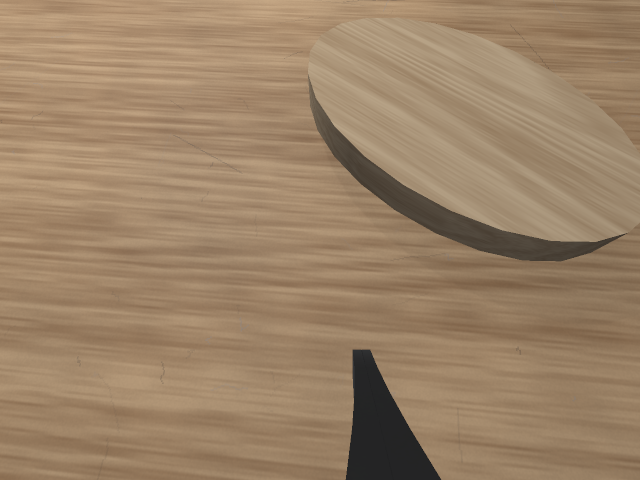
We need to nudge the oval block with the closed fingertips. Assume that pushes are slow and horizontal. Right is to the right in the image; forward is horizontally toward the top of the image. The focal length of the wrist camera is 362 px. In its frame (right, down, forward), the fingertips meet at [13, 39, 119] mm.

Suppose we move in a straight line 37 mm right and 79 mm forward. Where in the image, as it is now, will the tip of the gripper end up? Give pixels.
[444, 155]

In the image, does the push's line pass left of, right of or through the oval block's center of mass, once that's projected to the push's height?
Through it

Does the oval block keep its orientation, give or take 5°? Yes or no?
Yes

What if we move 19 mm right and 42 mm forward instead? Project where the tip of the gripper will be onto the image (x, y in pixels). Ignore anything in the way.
[407, 240]

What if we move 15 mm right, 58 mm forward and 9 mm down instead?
[388, 213]
